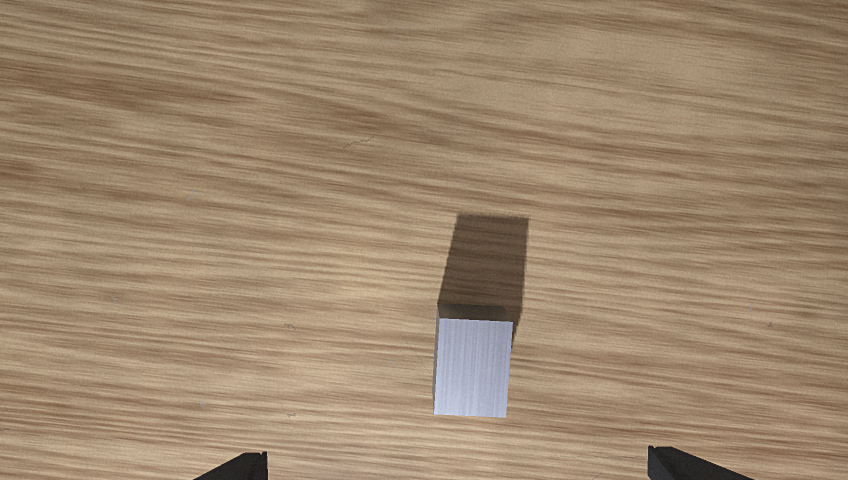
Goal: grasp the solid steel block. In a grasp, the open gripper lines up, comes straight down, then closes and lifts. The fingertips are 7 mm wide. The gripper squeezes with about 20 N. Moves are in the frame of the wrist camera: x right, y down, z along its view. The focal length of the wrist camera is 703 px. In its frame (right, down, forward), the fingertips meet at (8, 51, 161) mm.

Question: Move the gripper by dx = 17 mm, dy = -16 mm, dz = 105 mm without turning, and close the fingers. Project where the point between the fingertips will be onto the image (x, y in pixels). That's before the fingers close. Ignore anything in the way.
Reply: (489, 332)

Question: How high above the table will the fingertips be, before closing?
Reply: 10 mm

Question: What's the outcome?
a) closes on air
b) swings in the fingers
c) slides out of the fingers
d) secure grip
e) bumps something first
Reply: d
